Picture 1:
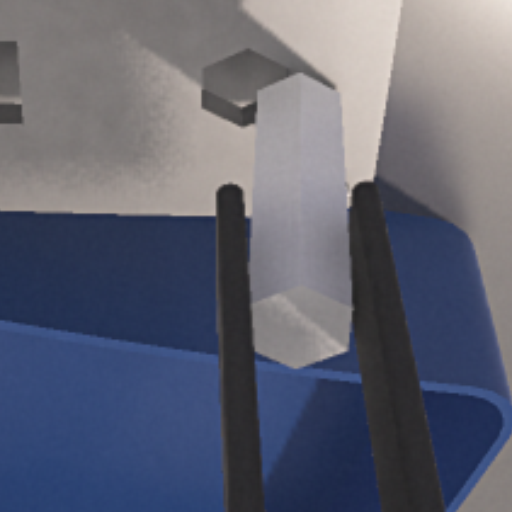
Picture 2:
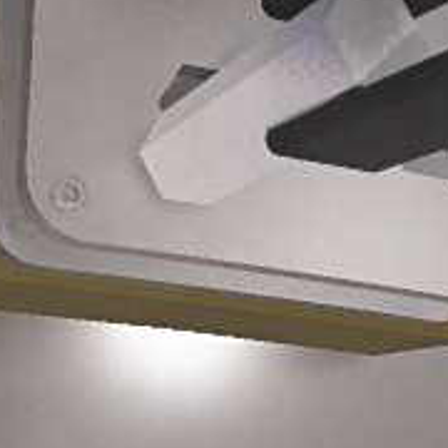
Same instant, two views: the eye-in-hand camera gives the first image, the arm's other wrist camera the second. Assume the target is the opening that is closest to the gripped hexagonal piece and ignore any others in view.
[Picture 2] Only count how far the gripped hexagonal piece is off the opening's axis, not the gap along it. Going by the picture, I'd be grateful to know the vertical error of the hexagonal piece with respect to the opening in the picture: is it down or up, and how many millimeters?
Down, 7.2 mm
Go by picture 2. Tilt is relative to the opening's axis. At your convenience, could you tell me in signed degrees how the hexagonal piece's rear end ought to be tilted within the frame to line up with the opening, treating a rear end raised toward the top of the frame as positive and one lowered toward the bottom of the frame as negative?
-4°
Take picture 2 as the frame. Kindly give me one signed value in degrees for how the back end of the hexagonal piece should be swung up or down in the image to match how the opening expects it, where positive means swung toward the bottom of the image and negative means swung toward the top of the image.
+4°
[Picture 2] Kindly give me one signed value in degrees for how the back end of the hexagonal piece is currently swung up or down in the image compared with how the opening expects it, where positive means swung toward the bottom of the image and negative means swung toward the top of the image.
-4°
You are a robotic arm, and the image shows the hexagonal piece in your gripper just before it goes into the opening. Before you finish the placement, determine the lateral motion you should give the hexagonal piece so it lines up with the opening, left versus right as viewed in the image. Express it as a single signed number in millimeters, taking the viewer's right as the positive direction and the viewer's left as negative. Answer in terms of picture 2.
+3.7 mm
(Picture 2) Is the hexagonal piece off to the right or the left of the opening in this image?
The left
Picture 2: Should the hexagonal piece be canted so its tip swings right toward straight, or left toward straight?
Right
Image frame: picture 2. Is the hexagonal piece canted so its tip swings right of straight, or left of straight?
Left
